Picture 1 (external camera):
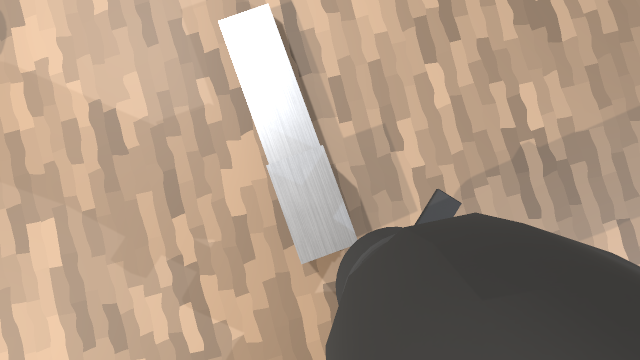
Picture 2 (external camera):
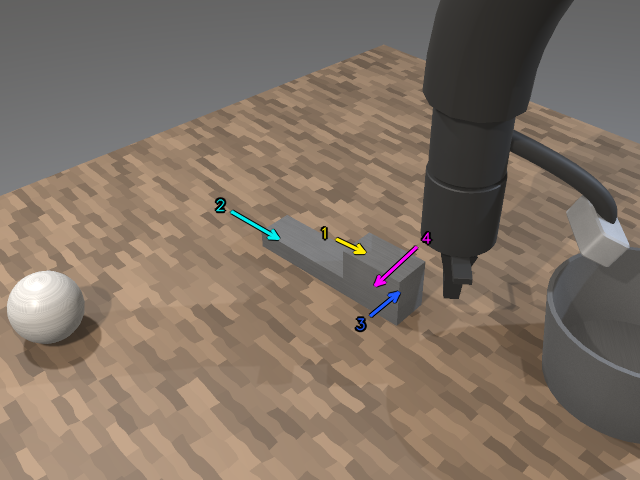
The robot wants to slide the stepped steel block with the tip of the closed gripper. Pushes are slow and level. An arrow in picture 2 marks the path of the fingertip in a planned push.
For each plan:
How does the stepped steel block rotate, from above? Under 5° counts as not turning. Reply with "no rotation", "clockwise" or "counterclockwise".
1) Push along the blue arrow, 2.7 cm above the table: counterclockwise
